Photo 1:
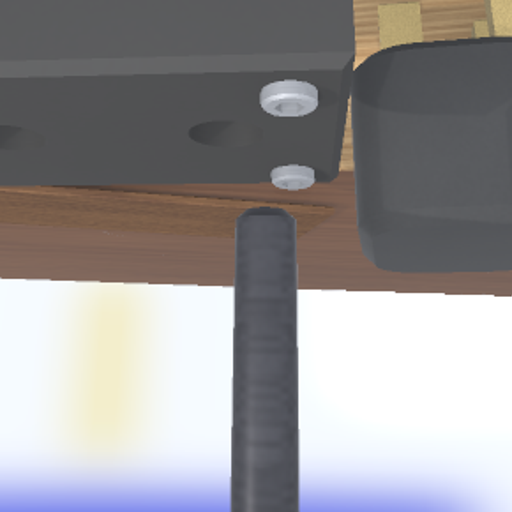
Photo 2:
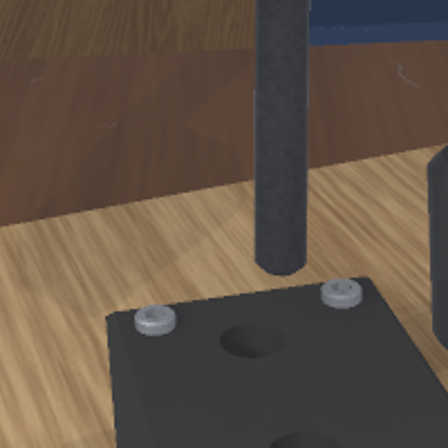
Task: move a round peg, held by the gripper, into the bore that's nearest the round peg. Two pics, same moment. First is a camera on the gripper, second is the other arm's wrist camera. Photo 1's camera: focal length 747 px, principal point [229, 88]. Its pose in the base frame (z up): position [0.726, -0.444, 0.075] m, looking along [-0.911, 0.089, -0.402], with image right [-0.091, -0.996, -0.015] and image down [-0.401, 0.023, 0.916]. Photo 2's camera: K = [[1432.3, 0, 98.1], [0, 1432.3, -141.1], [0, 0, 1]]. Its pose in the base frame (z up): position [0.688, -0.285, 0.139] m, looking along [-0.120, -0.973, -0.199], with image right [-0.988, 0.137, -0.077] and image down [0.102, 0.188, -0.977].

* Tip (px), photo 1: [265, 210]
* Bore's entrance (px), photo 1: [226, 134]
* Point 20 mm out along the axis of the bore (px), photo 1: [222, 342]
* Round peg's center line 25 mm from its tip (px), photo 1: [264, 482]
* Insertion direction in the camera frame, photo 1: [0.01, -0.92, 0.40]
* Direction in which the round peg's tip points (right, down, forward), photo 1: [0.02, -0.94, 0.35]
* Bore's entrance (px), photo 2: [252, 340]
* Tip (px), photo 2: [280, 267]
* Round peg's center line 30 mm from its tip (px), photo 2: [282, 29]
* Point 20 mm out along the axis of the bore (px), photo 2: [242, 182]
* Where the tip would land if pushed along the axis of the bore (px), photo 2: [283, 318]
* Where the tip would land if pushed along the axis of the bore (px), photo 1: [265, 149]
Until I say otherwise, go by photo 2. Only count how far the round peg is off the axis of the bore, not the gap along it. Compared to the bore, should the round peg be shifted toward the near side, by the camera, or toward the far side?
Toward the near side, 4.7 mm.
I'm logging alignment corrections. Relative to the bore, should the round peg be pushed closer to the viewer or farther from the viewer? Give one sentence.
It should be pushed closer to the viewer.
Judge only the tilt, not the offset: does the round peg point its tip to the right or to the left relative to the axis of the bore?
Left
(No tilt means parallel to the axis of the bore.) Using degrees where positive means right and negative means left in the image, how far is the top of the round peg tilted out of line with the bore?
3°
